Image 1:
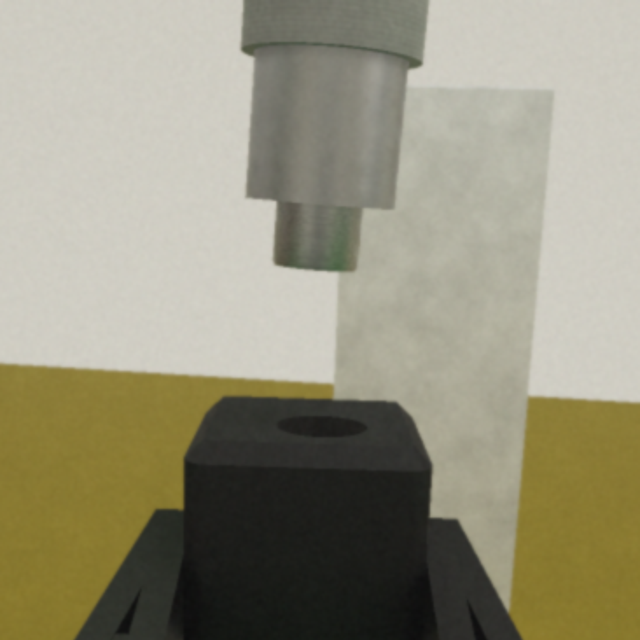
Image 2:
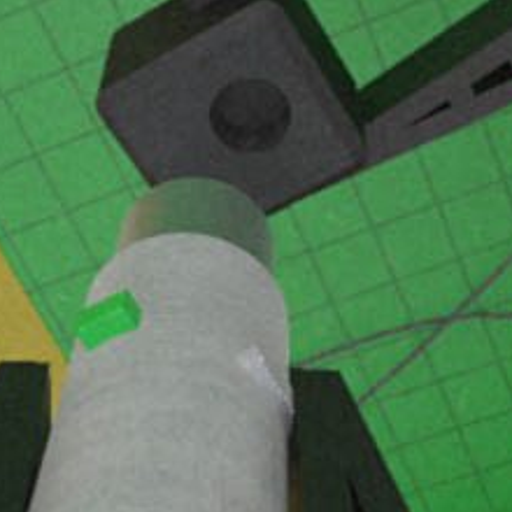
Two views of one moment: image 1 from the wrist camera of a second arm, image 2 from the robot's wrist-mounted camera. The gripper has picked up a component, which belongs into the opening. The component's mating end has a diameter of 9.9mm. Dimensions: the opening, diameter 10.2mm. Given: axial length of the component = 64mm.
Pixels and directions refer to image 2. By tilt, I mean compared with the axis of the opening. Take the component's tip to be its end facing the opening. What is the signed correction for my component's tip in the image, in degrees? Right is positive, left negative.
-2°

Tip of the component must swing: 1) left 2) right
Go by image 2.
1

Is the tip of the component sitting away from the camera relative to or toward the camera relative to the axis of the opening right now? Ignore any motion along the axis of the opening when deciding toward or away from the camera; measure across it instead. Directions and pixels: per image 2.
away

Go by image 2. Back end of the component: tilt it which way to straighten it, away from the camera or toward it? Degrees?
Away from the camera, 2°
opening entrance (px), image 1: (321, 426)
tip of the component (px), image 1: (314, 267)
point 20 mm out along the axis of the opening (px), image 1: (327, 243)
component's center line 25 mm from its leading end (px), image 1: (333, 37)
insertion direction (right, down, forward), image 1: [-0.03, 0.97, 0.23]
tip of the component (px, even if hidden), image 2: (200, 218)
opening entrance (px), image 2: (250, 116)
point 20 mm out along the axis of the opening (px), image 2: (250, 192)
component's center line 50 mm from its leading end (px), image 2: (162, 500)
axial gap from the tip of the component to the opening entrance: 16.9 mm
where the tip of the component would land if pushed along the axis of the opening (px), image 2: (204, 152)
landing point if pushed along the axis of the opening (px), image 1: (310, 411)
